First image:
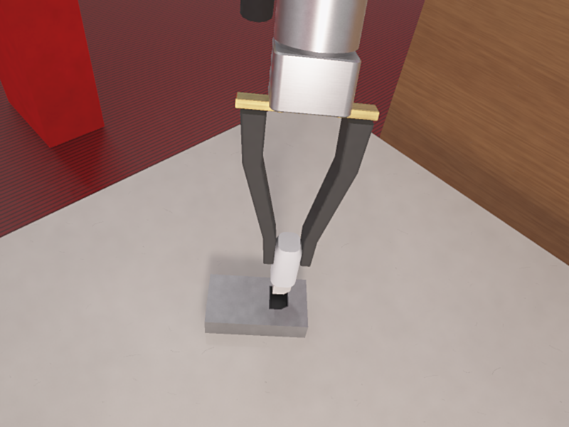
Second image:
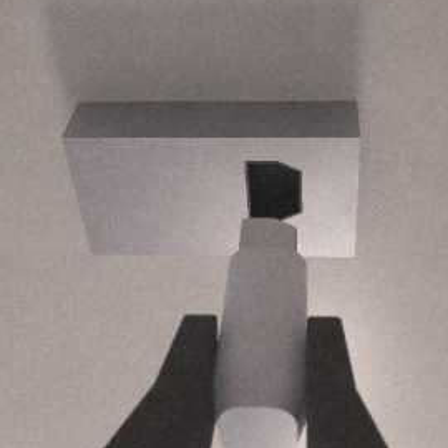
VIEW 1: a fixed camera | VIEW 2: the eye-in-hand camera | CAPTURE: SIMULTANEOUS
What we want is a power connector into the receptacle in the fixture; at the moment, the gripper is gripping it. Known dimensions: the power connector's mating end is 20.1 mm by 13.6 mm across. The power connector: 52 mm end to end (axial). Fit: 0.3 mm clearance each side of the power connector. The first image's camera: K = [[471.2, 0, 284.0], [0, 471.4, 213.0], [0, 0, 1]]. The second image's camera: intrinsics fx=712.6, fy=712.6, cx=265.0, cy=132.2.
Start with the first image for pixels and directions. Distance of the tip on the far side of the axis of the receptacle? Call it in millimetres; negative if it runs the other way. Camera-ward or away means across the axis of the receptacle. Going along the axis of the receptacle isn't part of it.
0.0

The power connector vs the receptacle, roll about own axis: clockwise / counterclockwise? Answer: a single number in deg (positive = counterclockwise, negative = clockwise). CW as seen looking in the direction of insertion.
0
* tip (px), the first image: [281, 283]
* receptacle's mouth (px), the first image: [278, 297]
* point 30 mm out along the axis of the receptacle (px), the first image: [282, 277]
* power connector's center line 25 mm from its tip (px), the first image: [285, 264]
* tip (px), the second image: [270, 246]
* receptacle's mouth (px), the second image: [274, 192]
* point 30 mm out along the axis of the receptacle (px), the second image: [269, 270]
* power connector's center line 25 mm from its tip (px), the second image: [265, 323]
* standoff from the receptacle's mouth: 21.4 mm
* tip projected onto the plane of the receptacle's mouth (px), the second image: [274, 192]
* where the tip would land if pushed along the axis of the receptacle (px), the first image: [278, 297]
